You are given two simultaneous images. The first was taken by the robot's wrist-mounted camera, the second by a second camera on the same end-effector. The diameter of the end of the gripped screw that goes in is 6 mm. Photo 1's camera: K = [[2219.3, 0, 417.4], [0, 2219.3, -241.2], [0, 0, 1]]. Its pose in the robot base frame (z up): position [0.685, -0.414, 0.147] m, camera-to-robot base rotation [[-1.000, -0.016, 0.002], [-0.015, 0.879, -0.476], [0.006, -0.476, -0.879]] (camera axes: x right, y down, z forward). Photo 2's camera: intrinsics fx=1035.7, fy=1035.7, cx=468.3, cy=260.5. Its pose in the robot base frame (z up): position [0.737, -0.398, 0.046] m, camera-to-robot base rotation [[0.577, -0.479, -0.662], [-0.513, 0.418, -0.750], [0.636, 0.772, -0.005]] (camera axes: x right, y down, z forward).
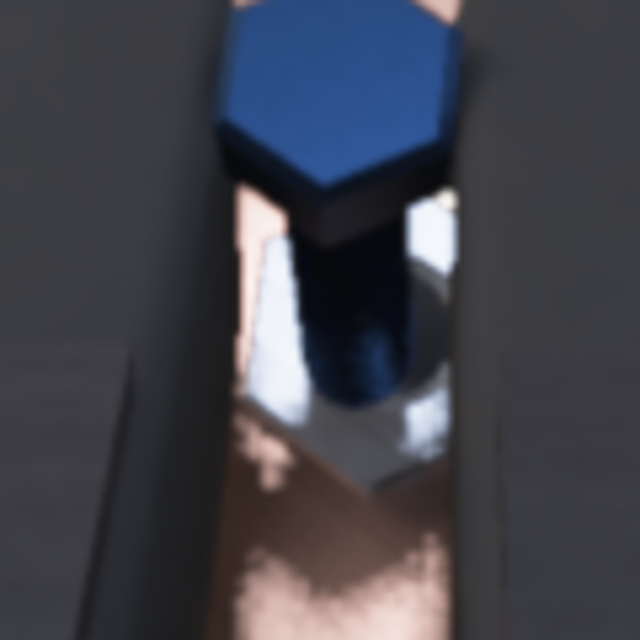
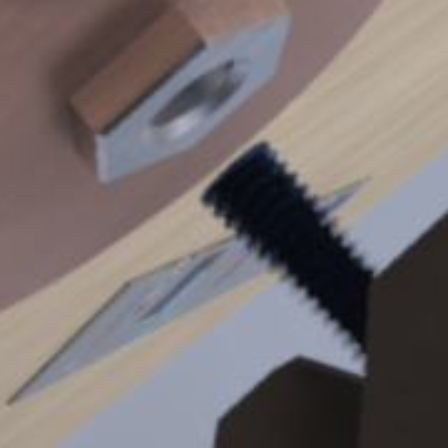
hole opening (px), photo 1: (388, 328)
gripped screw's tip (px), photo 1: (356, 355)
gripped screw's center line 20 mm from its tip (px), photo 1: (346, 204)
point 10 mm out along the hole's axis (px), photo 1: (386, 278)
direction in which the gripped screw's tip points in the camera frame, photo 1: [0.00, 0.56, 0.83]
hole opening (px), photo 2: (198, 102)
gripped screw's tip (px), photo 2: (232, 170)
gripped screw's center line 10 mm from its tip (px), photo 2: (342, 285)
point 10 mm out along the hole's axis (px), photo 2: (293, 218)
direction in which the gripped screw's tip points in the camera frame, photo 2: [-0.68, -0.73, -0.06]
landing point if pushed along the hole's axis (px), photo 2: (176, 101)
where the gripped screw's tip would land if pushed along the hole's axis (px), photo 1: (358, 380)

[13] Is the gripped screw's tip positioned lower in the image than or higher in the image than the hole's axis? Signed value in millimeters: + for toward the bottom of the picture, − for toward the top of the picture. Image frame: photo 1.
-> 2.8

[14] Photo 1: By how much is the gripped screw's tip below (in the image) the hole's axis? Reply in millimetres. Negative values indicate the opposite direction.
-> 2.8

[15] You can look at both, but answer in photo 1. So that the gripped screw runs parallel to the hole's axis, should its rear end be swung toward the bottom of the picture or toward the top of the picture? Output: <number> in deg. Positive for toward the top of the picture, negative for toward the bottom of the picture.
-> -5

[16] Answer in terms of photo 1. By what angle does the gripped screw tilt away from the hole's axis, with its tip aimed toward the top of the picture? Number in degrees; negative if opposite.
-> -5
